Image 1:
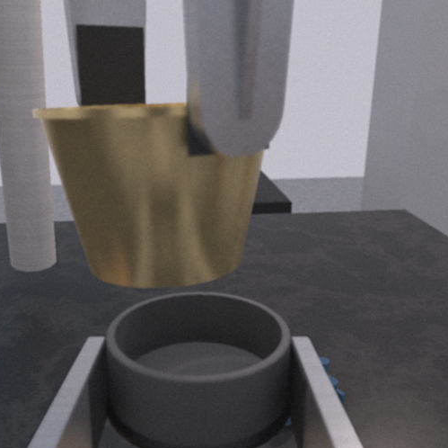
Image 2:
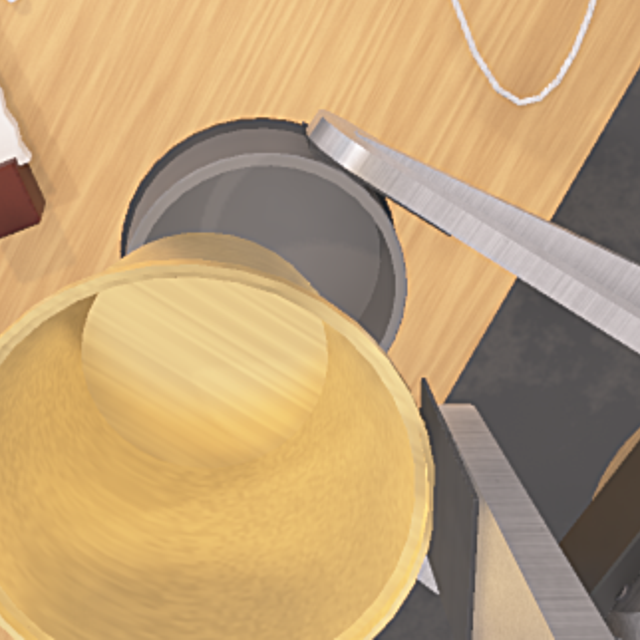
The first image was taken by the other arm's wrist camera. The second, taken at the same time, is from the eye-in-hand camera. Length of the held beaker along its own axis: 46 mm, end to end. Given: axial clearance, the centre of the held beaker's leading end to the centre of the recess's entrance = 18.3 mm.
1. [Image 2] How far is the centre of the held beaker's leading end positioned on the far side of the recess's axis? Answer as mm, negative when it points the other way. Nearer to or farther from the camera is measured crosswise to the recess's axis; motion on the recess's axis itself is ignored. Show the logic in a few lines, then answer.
Image 2: leading end at [204, 354], recess at [264, 291]
Image 1: leading end at [166, 261], recess at [198, 328]
Let g be the gap along the axis, d the offset away from image 2's camera, and s the offset to the right in image 2
s ≈ -11.8 mm
In image 2 it looks 8.9 mm out along the axis: 0.37 g + 0.93 d + 0.07 s = 8.9
In image 1 it looks 19.8 mm out along the axis: 0.88 g - 0.28 d - 0.38 s = 19.8
Solving: g = 18.4 mm, d = 3.1 mm
=> 3.1
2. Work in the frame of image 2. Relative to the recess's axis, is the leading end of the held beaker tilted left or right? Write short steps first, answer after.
Leading end at [204, 354]
30 mm back along its center line: [193, 440]
If it were straight, that would be at [206, 440]
The difference has a component of 12.4 px left
At about 6.78 px/mm, that's 12.4 / 6.78 = 1.8 mm
Its back end leans asin(1.8 / 30) = 3° that way, so its leading end points right
=> Right
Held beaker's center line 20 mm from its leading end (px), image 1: [162, 195]
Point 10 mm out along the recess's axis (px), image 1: [198, 297]
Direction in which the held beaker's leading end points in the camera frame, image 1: [0.03, 0.97, 0.24]
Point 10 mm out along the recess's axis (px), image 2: [268, 312]
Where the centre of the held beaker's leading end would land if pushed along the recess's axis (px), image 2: [203, 313]
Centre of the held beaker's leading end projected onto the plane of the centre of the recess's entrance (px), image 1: [167, 317]
